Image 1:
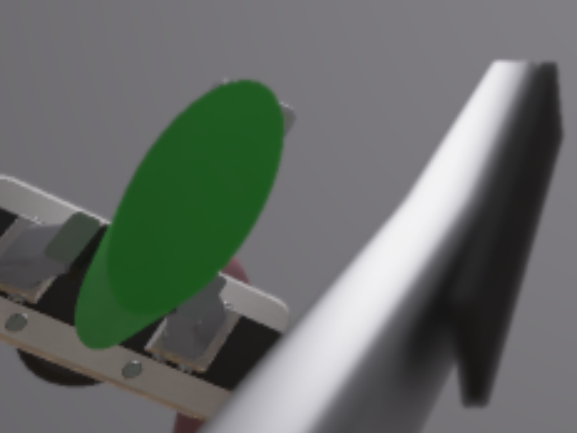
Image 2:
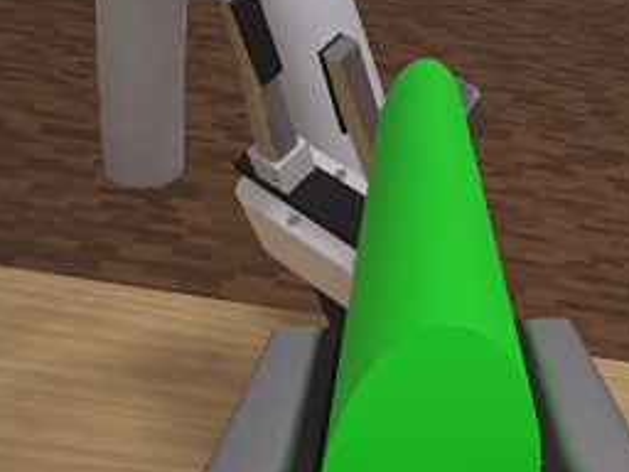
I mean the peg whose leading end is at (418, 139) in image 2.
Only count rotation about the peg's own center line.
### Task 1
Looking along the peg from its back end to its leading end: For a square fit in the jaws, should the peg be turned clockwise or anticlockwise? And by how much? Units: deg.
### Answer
anticlockwise, 9°
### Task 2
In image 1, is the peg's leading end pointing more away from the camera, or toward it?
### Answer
toward
